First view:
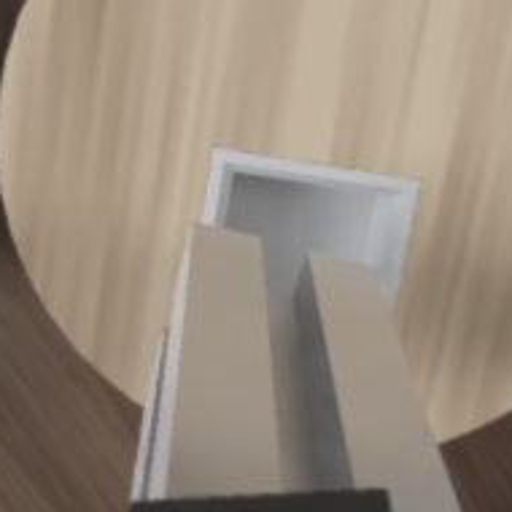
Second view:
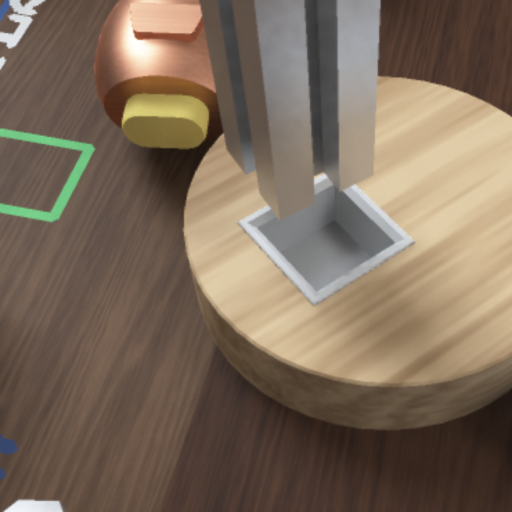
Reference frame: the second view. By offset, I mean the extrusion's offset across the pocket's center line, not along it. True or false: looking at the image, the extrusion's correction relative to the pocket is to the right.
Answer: True

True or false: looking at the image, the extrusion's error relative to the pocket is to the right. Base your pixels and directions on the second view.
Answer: False

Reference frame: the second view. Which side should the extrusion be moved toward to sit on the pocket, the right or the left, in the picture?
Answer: right

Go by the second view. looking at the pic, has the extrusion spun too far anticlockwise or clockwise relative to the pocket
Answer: clockwise

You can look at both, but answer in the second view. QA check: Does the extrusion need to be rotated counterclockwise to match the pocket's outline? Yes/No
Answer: Yes

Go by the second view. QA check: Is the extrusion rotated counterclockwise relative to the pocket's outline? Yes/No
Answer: No

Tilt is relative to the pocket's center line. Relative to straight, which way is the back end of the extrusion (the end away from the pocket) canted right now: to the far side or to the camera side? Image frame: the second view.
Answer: Camera side

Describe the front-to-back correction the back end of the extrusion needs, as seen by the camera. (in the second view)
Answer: Leaning away from the camera

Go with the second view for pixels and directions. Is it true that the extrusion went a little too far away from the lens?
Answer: Yes

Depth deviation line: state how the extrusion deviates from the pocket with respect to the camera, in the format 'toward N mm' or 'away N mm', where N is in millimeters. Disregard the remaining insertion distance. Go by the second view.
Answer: away 4.3 mm
